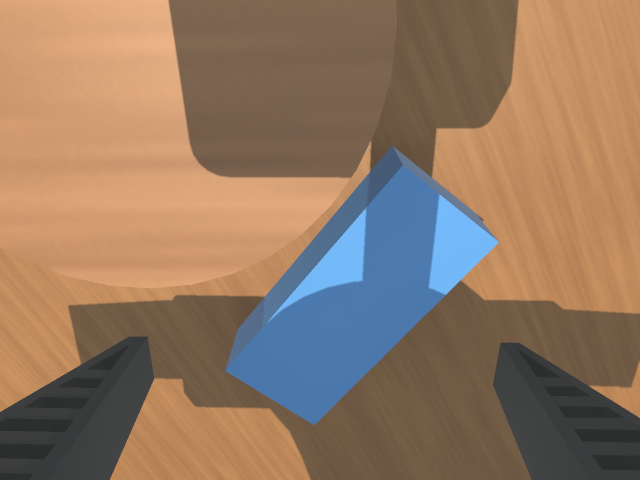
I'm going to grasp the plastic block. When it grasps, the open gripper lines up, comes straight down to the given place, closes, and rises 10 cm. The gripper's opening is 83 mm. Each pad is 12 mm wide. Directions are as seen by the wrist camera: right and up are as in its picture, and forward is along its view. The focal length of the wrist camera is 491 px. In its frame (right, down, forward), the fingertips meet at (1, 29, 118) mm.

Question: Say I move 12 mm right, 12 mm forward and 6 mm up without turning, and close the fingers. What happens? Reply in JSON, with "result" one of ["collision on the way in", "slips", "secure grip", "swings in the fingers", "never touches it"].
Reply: {"result": "secure grip"}

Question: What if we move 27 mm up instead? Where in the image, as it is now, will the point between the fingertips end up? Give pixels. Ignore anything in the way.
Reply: (321, 247)

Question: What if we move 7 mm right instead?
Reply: (352, 361)
